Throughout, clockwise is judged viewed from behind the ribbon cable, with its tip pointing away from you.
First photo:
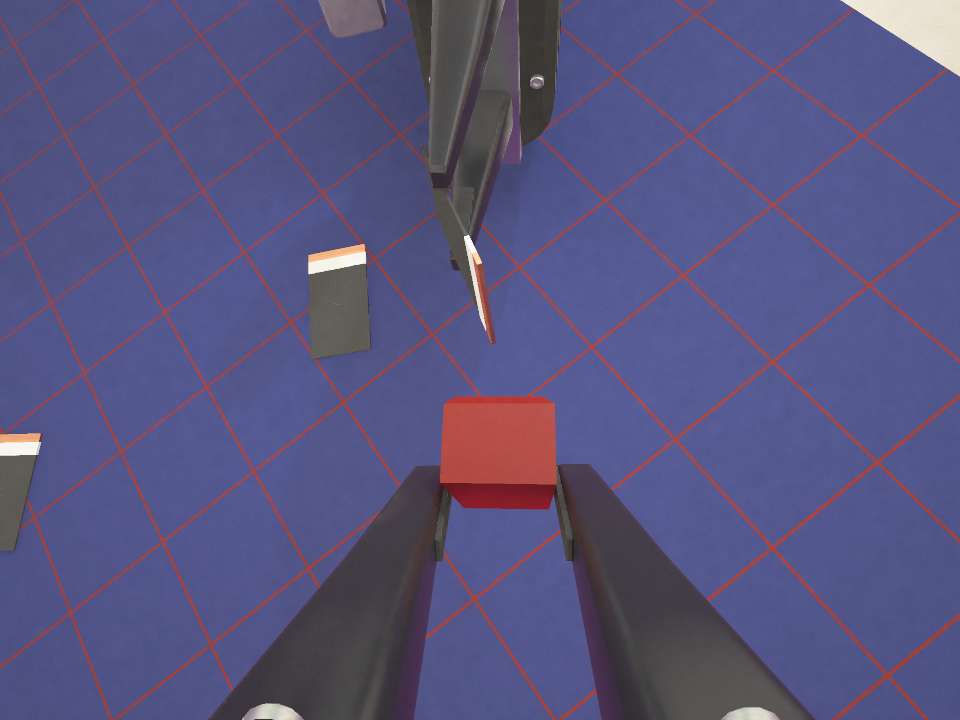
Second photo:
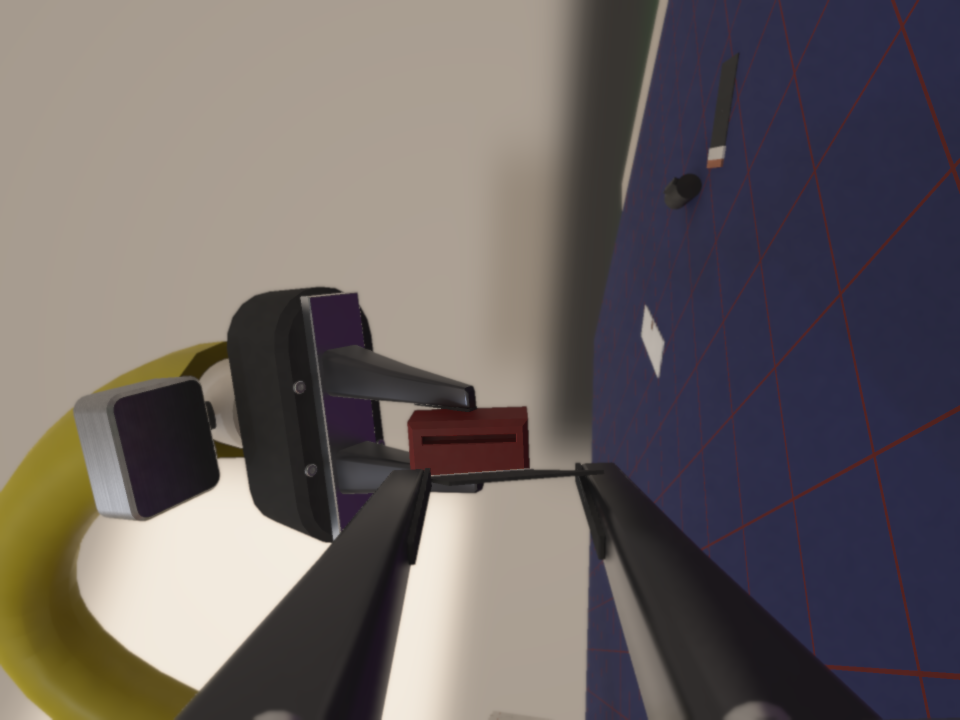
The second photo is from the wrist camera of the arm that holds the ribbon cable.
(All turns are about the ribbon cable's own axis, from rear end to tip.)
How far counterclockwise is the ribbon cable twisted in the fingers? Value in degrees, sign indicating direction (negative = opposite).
2
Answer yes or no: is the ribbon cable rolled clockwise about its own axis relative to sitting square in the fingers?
no
